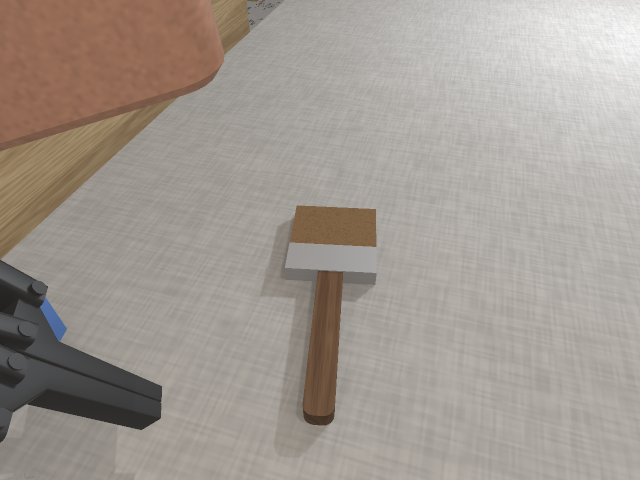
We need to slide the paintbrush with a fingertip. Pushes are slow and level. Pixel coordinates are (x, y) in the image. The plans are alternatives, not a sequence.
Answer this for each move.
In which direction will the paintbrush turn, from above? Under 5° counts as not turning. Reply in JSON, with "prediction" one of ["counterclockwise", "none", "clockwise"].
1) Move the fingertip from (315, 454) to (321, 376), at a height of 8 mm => {"prediction": "none"}
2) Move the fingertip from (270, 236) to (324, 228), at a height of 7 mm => {"prediction": "clockwise"}
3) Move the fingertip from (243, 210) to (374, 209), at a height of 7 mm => {"prediction": "clockwise"}
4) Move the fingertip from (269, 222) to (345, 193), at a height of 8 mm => {"prediction": "clockwise"}
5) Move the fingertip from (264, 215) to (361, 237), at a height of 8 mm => {"prediction": "clockwise"}
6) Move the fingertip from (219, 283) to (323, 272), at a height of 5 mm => {"prediction": "none"}
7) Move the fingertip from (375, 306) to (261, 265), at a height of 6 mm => {"prediction": "clockwise"}
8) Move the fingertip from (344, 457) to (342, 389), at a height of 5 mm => {"prediction": "none"}
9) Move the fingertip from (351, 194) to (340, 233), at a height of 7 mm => {"prediction": "none"}
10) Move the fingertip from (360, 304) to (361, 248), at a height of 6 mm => {"prediction": "counterclockwise"}
